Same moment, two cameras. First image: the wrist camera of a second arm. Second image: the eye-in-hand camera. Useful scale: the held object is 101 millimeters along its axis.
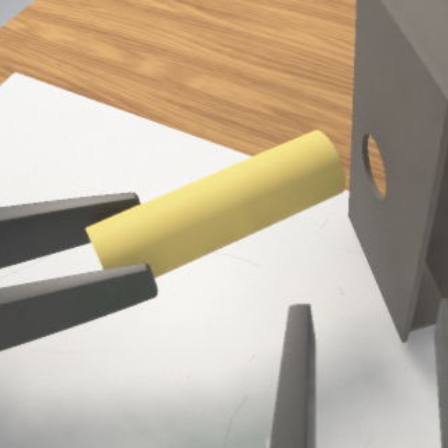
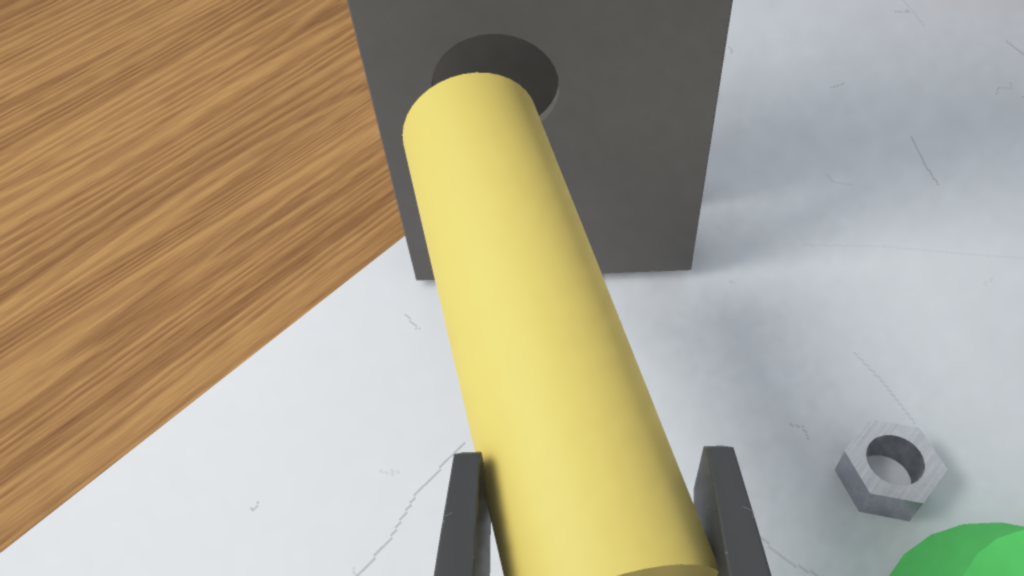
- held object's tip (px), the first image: (327, 162)
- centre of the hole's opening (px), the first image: (373, 166)
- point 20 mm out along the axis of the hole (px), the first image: (328, 177)
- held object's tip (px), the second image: (470, 130)
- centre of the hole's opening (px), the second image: (495, 88)
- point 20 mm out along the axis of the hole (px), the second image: (493, 148)
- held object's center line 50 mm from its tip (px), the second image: (528, 315)
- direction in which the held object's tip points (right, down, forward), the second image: [-0.23, -0.75, 0.62]
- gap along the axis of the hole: 19.1 mm
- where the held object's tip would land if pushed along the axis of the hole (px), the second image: (473, 73)
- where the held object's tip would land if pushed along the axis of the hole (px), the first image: (370, 152)
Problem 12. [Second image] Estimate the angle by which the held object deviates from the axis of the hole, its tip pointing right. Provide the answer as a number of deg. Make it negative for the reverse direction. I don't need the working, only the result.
-13
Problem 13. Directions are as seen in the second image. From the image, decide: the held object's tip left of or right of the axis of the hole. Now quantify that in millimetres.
left, 5.0 mm
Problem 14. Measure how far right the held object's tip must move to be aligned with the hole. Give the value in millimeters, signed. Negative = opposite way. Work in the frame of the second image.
5.0
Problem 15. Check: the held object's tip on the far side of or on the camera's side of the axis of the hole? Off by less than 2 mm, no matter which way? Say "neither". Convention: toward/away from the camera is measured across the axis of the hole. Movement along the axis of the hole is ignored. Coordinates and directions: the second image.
camera's side
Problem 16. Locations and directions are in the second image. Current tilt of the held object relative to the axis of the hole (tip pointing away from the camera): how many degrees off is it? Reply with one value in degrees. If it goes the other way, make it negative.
2
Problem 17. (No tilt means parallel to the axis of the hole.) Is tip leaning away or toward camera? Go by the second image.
away
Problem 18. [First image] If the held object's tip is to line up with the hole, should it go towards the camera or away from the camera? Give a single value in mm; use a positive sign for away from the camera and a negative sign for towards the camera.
0.5
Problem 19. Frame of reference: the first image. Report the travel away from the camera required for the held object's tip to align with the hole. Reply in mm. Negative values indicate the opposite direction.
0.5
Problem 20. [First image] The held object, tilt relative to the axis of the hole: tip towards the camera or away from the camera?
away
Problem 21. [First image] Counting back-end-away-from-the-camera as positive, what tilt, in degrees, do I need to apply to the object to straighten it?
9 degrees
